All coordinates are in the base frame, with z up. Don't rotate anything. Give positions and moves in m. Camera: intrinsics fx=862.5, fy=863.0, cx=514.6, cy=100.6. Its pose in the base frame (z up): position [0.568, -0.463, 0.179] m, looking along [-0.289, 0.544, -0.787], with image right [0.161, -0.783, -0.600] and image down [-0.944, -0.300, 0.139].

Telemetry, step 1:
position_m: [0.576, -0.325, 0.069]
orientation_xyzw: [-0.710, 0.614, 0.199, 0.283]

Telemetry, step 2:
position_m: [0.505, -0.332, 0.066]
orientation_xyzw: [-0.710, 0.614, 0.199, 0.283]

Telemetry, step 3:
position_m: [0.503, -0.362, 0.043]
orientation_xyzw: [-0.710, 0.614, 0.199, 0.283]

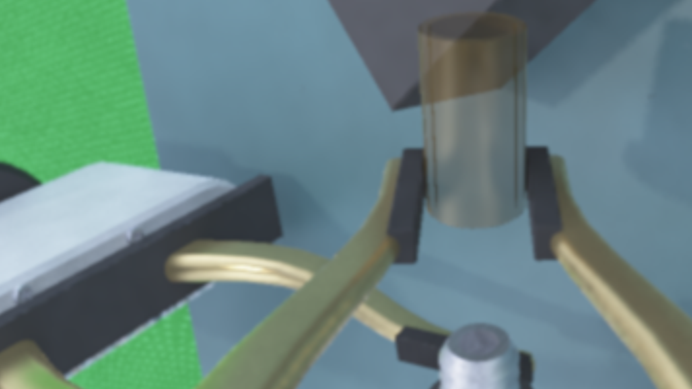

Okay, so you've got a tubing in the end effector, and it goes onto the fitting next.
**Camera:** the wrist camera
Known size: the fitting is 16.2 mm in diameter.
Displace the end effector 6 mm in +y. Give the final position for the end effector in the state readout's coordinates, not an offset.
[0.503, -0.356, 0.043]
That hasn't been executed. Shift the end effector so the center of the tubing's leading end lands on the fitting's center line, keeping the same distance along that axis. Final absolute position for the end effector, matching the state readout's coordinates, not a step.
[0.502, -0.371, 0.053]
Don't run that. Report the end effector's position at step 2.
[0.505, -0.332, 0.066]
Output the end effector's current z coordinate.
0.043
